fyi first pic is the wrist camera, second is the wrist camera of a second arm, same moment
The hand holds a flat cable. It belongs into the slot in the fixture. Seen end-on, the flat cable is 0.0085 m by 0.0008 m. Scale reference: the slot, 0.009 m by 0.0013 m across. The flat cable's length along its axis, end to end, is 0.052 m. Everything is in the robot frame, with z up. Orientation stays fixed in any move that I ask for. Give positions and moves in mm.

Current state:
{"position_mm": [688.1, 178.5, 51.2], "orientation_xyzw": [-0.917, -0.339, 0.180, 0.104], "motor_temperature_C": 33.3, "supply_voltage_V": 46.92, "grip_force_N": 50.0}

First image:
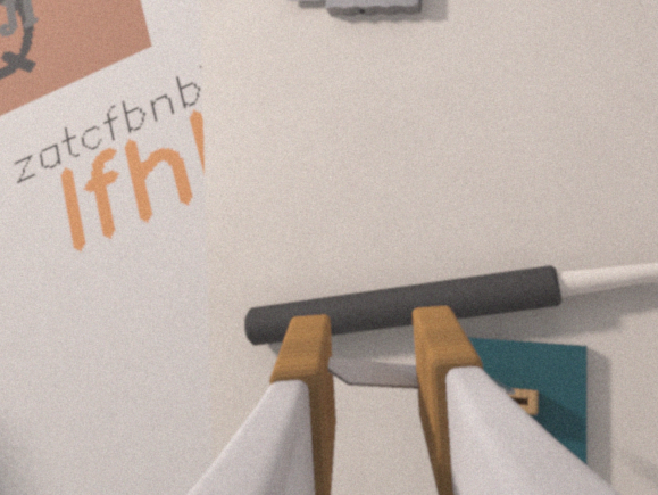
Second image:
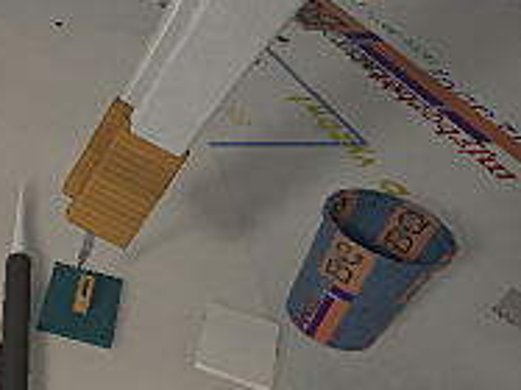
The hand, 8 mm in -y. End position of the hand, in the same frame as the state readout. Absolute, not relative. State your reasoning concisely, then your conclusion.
Now at [688.1, 178.5, 51.2]
Move by [0.0, -8.0, 0.0]
x: 688.1 + 0.0 = 688.1
y: 178.5 - 8.0 = 170.5
z: 51.2 + 0.0 = 51.2
Final answer: [688.1, 170.5, 51.2]
